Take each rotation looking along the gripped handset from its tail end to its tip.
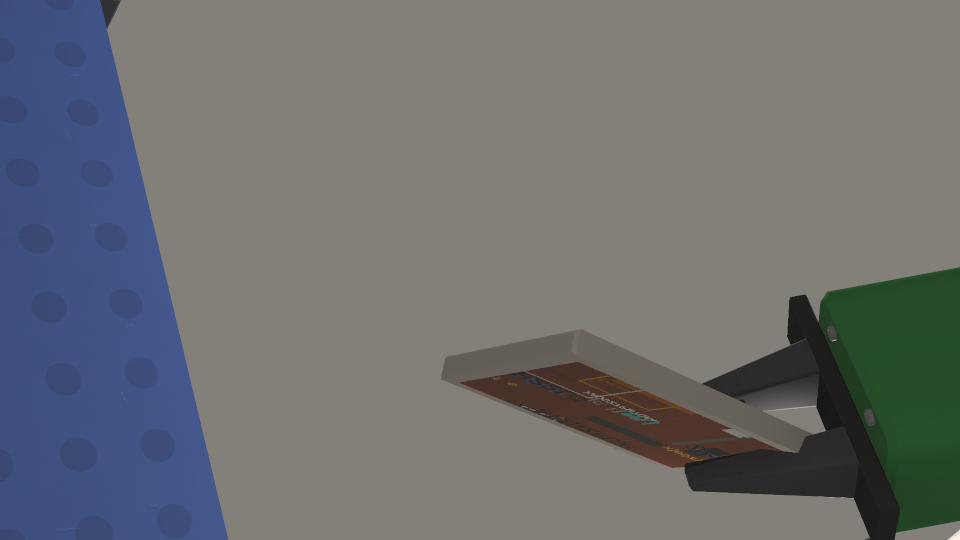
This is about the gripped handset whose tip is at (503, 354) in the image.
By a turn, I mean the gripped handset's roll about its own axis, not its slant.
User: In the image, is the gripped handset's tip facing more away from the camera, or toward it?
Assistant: toward
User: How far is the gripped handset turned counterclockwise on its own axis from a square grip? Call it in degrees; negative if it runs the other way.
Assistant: 31
